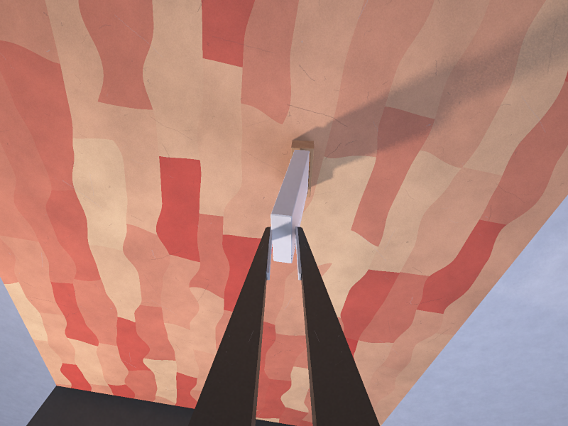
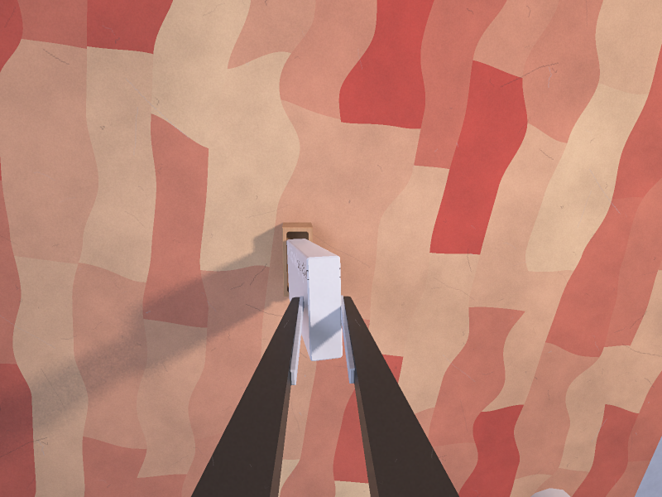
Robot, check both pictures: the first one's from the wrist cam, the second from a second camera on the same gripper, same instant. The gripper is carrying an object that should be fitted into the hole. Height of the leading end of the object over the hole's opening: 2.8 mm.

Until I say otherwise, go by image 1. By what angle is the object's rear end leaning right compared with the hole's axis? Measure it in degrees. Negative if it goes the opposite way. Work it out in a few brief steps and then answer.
Tip at [301, 171]
50 mm back along its center line: [290, 208]
If it were straight, that would be at [299, 201]
The difference has a component of 8.5 px left
At about 1.55 px/mm, that's 8.5 / 1.55 = 5.5 mm
Its rear end leans asin(5.5 / 50) = 6° that way, so its tip points right
Final answer: -6
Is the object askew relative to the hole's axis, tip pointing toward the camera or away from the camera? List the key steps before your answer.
If it were straight, the object would be seen about 22° from end-on
It's seen about 30° from end-on
Its rear end leans 30 - 22 = 8° away from the camera, so its tip points toward the camera
Final answer: toward
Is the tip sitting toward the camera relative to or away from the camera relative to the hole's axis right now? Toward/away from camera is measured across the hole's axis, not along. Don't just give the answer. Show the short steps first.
Image 1: tip at [301, 171], hole at [301, 173]
Image 2: tip at [297, 269], hole at [297, 262]
Let g be the gap along the axis, d the offset away from image 1's camera, and s the offset to the right in image 1
s ≈ 0.1 mm
In image 1 it looks -2.1 mm out along the axis: 0.38 g + 0.92 d = -2.1
In image 2 it looks 4.1 mm out along the axis: 0.27 g - 0.96 d - 0.01 s = 4.1
Solving: g = 2.9 mm, d = -3.5 mm
Final answer: toward
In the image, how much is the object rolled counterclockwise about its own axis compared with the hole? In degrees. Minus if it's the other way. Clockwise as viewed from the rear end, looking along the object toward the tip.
1
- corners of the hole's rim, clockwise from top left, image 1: [294, 150], [310, 151], [307, 195], [292, 194]
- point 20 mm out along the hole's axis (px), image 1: [300, 184]
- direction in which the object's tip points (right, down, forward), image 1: [0.19, -0.60, 0.78]
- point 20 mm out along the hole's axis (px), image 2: [298, 272]
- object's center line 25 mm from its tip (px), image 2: [303, 277]
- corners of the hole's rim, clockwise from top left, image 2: [286, 231], [308, 231], [308, 292], [287, 292]
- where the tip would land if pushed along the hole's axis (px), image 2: [297, 268]
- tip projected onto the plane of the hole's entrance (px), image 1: [301, 169]
